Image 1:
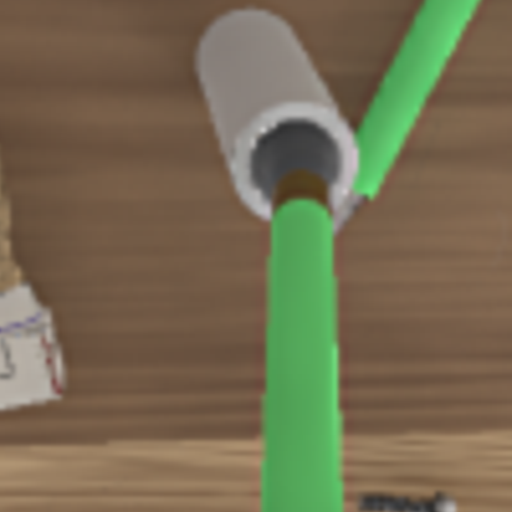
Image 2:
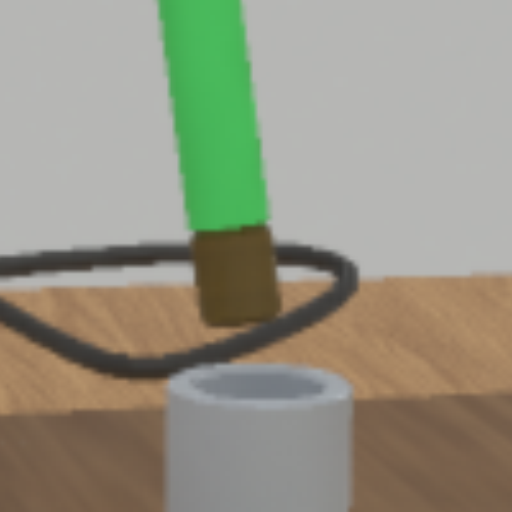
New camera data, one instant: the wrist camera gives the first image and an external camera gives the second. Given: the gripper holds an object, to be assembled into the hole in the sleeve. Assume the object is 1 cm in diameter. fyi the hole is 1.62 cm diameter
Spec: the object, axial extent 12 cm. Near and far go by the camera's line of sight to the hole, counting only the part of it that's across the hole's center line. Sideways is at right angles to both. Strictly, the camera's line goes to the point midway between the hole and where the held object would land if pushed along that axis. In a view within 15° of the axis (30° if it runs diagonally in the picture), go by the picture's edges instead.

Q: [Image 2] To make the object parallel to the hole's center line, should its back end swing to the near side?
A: Yes
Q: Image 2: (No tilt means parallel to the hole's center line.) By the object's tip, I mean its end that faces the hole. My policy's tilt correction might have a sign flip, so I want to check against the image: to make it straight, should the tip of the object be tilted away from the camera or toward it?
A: The tip should be tilted away from the camera.
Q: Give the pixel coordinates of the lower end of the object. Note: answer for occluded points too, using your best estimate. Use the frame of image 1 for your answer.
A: (301, 193)
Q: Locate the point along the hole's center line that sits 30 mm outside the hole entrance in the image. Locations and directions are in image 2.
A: (265, 139)
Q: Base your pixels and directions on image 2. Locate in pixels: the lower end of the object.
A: (242, 323)
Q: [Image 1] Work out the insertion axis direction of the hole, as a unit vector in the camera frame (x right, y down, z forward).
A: [-0.16, -0.48, 0.86]
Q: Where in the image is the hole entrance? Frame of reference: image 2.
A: (260, 383)
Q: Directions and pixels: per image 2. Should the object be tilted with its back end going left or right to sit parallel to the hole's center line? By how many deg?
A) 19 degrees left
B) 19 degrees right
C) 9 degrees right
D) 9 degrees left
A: C
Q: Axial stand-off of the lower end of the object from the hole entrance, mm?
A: 8 mm
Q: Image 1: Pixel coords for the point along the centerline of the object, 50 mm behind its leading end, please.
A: (301, 355)
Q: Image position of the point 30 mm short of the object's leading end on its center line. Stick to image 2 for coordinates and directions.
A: (209, 77)
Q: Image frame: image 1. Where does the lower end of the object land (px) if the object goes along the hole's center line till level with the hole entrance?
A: (295, 178)
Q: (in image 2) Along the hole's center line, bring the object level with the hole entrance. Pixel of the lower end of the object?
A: (241, 383)
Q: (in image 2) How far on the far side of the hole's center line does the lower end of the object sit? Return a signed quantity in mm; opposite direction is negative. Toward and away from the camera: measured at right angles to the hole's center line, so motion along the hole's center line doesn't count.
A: -1
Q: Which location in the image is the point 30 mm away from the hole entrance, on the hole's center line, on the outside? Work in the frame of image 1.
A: (324, 230)
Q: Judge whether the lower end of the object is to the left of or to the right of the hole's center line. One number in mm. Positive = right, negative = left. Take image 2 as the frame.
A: -2
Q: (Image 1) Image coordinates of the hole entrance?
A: (295, 165)
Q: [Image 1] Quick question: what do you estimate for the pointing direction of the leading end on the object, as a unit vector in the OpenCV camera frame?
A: [0.00, -0.58, 0.82]
